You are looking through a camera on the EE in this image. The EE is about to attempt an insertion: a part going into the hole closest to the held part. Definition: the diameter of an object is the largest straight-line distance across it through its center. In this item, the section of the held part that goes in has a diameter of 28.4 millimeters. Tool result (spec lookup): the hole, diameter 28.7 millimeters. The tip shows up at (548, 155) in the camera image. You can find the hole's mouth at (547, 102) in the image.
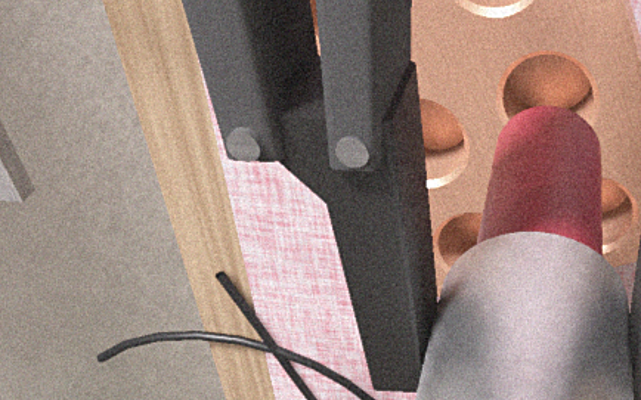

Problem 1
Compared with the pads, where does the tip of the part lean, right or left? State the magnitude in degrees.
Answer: 0°
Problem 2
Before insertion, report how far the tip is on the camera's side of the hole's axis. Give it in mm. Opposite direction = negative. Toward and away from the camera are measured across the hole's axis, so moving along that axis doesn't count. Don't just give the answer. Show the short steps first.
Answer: Tip at (548, 155), hole at (547, 102)
Gap along the axis ≈ 41.0 mm
Pushed straight in, it lands at (554, 89)
Its miss has a component of 13.5 px towards the camera
Scale that way ≈ 3.08 px/mm
Offset = 13.5 / 3.08 = 4.4 mm
Final answer: 4.4
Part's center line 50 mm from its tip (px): (538, 269)
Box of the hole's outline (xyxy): [501, 57, 593, 144]
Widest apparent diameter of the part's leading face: 106 px
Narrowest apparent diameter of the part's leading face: 95 px
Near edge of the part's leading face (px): (553, 106)
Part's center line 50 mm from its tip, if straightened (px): (538, 269)
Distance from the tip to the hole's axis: 4.7 mm
